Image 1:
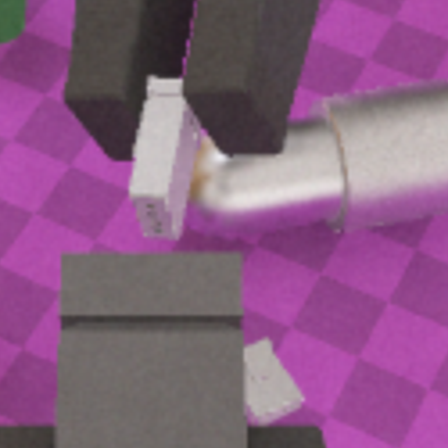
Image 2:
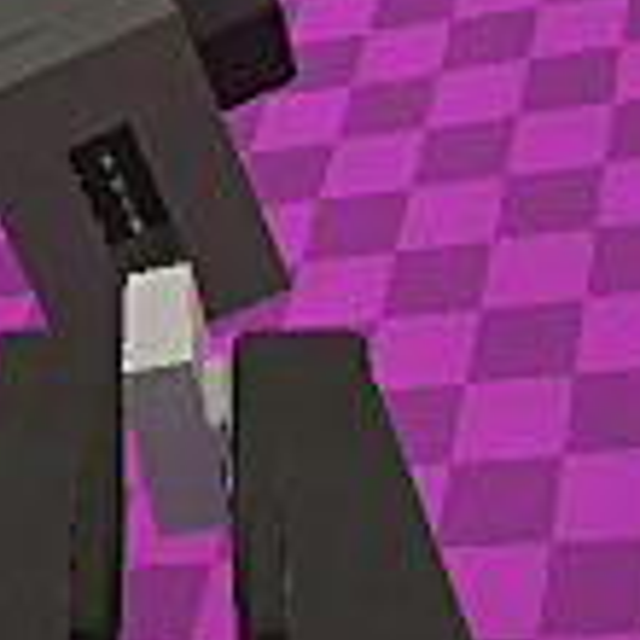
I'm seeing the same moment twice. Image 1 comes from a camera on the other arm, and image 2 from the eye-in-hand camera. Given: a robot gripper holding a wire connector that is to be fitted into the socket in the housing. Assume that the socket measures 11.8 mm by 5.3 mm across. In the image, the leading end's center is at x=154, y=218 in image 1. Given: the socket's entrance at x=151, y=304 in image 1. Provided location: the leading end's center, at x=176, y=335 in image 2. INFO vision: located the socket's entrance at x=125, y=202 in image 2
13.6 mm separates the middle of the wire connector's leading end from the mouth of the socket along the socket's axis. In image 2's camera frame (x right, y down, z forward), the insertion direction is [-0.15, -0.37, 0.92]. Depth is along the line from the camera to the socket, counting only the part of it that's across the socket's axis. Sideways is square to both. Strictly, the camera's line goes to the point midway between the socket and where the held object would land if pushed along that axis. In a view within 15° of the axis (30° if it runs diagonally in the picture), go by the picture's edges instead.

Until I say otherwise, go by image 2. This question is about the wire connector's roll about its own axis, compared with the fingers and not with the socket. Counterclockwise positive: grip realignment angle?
-13°

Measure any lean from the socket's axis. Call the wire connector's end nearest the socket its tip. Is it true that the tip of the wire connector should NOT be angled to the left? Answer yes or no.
no

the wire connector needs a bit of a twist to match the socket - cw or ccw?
ccw

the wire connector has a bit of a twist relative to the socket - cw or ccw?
cw

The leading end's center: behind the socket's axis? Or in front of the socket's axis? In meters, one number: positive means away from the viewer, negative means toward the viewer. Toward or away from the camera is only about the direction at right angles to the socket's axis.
0.0046
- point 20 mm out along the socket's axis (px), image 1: x=151, y=151
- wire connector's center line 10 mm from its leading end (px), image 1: x=169, y=145
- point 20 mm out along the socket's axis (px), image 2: x=173, y=321
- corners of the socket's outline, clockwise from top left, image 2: x=63, y=150, x=129, y=122, x=185, y=251, x=122, y=279
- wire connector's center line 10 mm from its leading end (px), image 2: x=175, y=407
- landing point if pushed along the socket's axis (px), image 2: x=143, y=254
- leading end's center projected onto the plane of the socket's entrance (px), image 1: x=154, y=322

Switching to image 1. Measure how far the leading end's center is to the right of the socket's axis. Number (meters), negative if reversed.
0.0004

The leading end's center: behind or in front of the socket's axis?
behind

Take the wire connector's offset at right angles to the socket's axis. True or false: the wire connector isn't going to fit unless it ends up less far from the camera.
True
